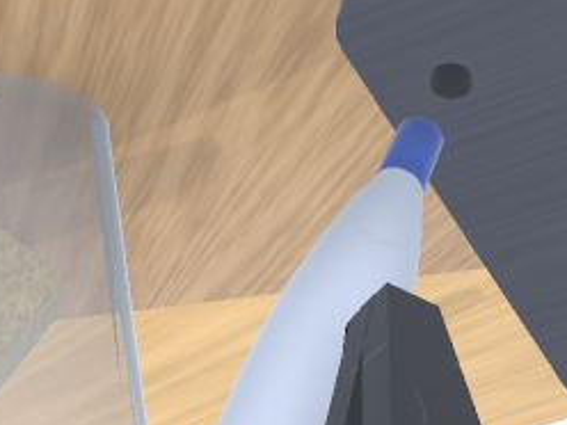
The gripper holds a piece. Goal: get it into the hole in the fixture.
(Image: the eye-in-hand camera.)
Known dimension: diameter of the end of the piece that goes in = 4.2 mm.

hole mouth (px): (451, 81)
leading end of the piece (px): (420, 135)
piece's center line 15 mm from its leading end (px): (369, 255)
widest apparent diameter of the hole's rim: 46 px
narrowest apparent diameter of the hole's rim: 36 px
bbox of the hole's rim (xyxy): [428, 63, 474, 99]
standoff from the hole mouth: 9.6 mm
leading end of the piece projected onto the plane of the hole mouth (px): (425, 67)

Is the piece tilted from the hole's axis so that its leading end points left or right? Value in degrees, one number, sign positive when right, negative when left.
12

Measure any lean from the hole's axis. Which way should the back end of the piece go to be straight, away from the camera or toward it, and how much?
Away from the camera, 4 degrees.

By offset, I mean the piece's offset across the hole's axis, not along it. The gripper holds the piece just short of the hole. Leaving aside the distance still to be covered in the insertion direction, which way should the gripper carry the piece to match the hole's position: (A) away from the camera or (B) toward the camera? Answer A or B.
A

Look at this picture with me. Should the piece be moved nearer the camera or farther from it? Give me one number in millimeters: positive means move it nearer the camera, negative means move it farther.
-1.6 mm

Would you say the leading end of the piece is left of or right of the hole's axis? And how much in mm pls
2.5 mm left

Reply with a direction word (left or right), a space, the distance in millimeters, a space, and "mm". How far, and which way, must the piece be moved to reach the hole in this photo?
right 2.5 mm
